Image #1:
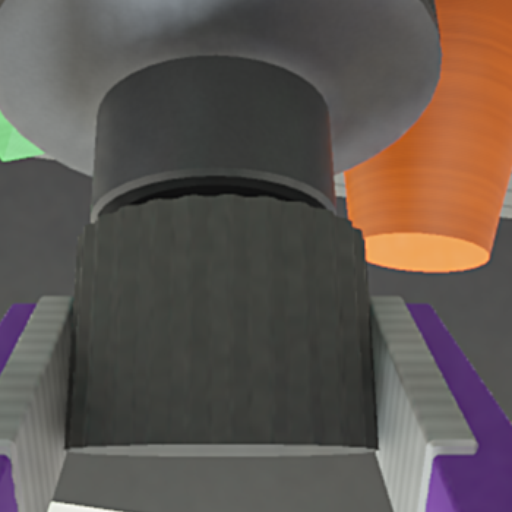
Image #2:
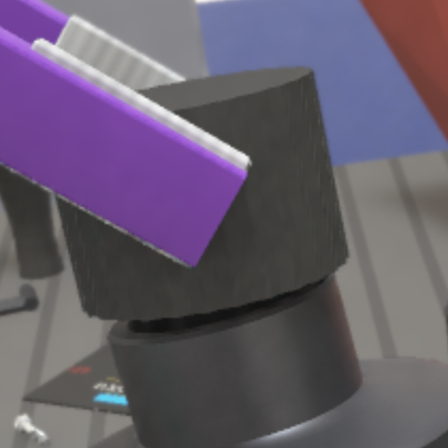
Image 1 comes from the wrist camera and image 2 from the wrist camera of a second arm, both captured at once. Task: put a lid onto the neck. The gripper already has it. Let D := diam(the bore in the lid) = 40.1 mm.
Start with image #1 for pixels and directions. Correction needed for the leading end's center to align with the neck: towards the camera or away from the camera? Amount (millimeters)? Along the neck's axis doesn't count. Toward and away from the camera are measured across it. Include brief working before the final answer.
Image #1: leading end at (221, 248), neck at (214, 230)
Image #2: leading end at (216, 280), neck at (220, 300)
Let g be the gap along the axis, d the offset away from image #1's camera, and s the offset to the right in image #1
s ≈ 1.1 mm
In image #1 it looks 2.9 mm out along the axis: 0.92 g + 0.4 d = 2.9
In image #2 it looks 0.3 mm across the axis (right is positive): 1.0 d + 0.08 s = 0.3
Solving: g = 3.1 mm, d = 0.2 mm
Answer: 0.2 mm towards
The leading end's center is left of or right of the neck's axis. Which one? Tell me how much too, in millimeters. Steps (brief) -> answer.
Leading end at (221, 248), neck at (214, 230)
Gap along the axis ≈ 3.1 mm
Pushed straight on, it lands at (221, 230)
Its miss has a component of 7.1 px right
Scale that way ≈ 6.2 px/mm
Offset = 7.1 / 6.2 = 1.1 mm
Answer: 1.1 mm right
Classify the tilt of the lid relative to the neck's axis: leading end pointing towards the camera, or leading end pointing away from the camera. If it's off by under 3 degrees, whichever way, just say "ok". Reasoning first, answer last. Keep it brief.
Leading end at (221, 248)
30 mm back along its center line: (221, 443)
If it were straight, that would be at (223, 441)
The difference has a component of 1.6 px away from the camera
At about 0.81 px/mm, that's 1.6 / 0.81 = 2.0 mm
Its tail end leans asin(2.0 / 30) = 4° that way, so its leading end points towards the camera
Answer: Towards
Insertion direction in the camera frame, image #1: [-0.01, -0.93, 0.37]
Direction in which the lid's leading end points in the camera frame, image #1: [0.00, -0.95, 0.31]
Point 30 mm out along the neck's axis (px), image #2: (169, 125)
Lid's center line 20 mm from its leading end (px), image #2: (191, 163)
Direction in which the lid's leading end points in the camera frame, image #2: [0.17, 0.94, 0.30]
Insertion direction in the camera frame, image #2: [0.24, 0.93, 0.29]
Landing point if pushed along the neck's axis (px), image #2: (221, 298)
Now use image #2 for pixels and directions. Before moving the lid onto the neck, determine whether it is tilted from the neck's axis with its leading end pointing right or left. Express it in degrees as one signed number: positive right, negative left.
-4
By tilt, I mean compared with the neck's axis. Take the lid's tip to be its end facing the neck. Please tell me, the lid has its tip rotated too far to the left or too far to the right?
Too far to the left.
